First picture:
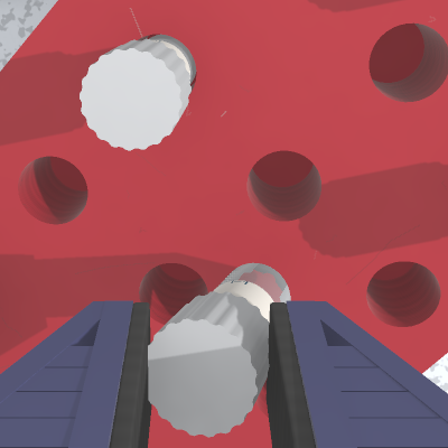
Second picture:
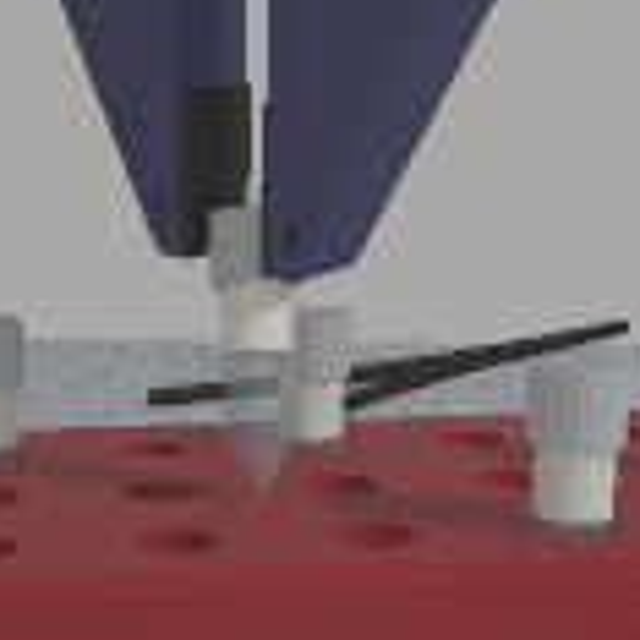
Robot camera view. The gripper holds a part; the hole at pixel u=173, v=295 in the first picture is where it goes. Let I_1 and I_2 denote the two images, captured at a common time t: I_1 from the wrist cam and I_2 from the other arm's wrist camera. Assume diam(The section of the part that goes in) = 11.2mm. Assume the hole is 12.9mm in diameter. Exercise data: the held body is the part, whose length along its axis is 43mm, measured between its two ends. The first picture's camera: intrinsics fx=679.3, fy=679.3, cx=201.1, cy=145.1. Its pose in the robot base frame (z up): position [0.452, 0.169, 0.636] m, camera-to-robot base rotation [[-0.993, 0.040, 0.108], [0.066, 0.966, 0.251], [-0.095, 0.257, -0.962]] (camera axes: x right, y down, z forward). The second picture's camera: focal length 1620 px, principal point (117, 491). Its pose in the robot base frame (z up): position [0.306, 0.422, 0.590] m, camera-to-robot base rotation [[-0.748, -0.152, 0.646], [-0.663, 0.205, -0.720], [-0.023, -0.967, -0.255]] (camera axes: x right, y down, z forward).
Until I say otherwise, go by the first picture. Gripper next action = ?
Swing the part's rear end 12° right and 9° away from the camera, pivoting on its tip. Move the part 16.4 mm left and 7.0 mm away from the camera. Then guide it straight in.
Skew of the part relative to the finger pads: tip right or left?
Right
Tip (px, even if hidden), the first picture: (267, 280)
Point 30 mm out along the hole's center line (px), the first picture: (145, 394)
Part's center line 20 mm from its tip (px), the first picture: (242, 315)
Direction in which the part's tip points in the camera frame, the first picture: [0.28, -0.07, 0.96]
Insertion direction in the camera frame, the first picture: [0.09, -0.26, 0.96]
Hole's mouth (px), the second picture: (162, 490)
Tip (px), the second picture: (261, 488)
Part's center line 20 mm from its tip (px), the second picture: (258, 361)
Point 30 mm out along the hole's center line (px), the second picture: (159, 307)
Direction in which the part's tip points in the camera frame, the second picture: [0.03, 1.00, -0.01]
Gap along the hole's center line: 2.3 mm
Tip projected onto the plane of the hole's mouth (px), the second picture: (261, 502)
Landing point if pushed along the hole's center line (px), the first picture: (267, 275)
